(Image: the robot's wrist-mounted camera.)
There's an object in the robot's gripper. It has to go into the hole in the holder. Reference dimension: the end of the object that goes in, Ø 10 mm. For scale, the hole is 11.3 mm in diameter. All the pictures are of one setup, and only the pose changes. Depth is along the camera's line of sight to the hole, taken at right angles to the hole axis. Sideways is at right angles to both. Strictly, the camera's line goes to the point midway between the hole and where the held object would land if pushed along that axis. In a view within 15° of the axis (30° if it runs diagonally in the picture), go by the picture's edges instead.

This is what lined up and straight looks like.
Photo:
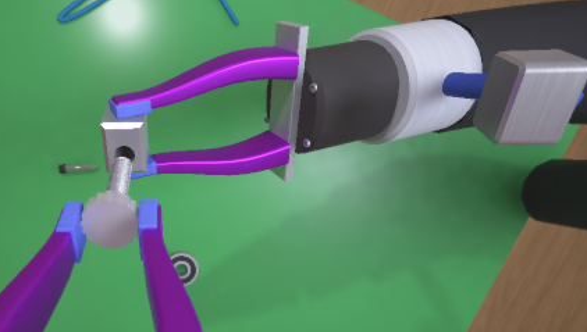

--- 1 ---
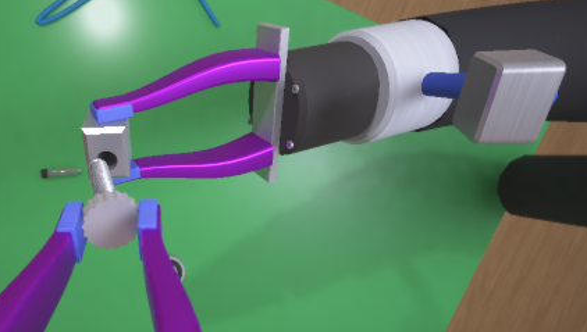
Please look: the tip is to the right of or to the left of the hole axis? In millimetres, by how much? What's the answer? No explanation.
3.7 mm left
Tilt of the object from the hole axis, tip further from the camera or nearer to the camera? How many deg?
4 degrees further
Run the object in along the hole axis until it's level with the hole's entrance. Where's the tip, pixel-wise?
[99, 161]

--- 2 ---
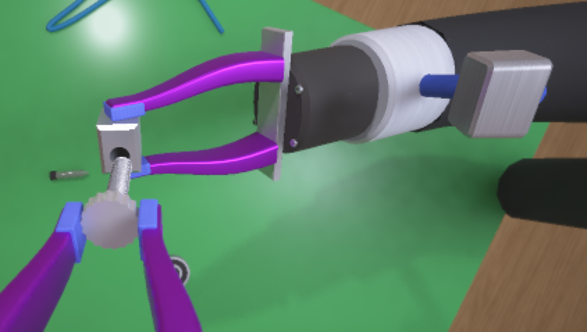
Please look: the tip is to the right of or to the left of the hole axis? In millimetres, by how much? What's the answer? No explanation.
2.0 mm right
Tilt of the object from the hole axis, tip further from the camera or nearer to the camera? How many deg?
2 degrees nearer
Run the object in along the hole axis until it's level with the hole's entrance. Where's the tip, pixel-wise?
[124, 151]

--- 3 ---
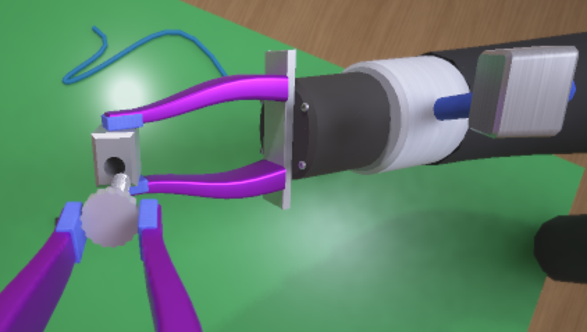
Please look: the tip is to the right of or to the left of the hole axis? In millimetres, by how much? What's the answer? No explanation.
6.2 mm right
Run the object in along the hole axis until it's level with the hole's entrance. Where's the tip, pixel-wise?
[121, 180]

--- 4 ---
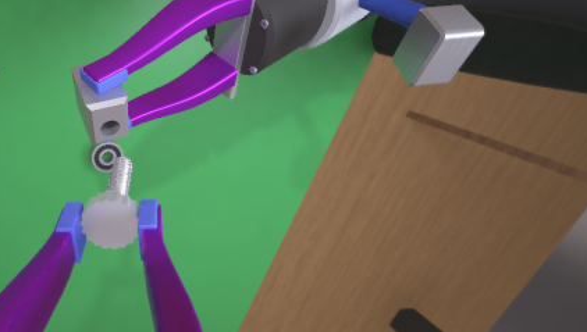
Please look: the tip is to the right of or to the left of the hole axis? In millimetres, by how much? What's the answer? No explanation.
1.4 mm left
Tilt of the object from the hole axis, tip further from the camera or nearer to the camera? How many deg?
29 degrees further
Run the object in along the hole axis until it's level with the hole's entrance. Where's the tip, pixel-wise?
[107, 129]

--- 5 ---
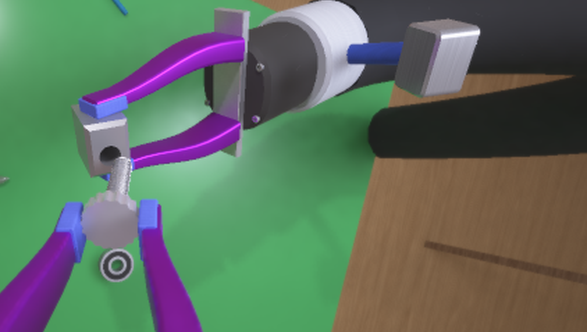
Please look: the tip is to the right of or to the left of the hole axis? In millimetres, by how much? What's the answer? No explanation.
4.7 mm right
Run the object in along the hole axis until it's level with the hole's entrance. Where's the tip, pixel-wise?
[119, 160]

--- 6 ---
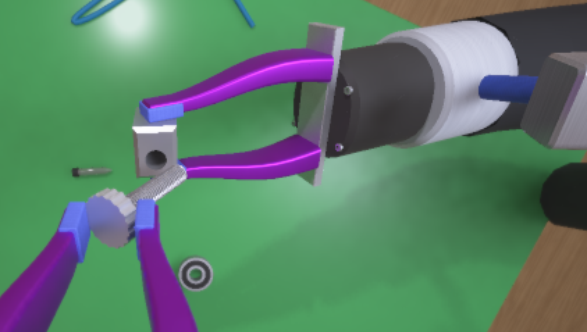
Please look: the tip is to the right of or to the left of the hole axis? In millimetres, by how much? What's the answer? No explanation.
11.5 mm right
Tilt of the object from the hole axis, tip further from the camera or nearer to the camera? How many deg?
1 degree further
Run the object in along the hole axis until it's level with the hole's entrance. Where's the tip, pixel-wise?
[178, 162]

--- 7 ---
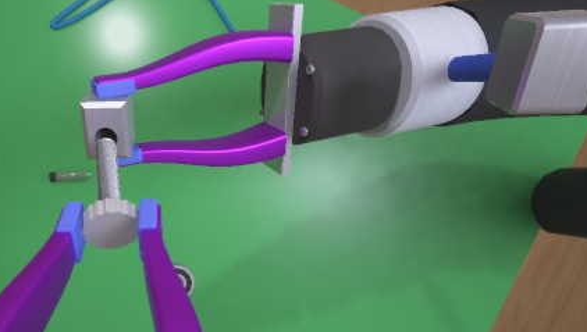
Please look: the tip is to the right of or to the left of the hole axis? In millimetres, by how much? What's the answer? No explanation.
1.1 mm right
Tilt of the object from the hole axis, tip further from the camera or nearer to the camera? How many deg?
15 degrees nearer
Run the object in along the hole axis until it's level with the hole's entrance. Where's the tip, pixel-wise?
[106, 143]
